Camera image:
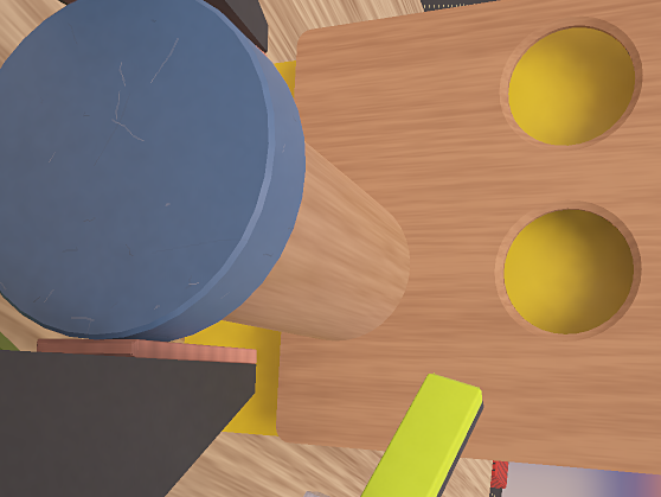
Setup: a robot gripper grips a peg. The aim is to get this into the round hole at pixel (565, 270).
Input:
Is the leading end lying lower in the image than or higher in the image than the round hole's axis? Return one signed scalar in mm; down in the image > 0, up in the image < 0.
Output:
8.1

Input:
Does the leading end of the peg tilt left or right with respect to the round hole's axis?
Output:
left

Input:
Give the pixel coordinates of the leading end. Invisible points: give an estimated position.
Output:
(337, 266)

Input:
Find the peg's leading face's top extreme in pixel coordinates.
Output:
(337, 193)

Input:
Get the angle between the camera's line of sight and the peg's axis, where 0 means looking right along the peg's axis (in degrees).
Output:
21

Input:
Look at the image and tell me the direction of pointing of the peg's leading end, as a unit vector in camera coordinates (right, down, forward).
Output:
[0.32, 0.12, 0.94]

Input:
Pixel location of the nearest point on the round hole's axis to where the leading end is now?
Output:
(507, 210)

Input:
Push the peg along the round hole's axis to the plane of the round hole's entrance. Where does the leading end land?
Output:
(443, 305)

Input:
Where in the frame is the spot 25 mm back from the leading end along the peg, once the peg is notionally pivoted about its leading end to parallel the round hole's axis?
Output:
(277, 244)
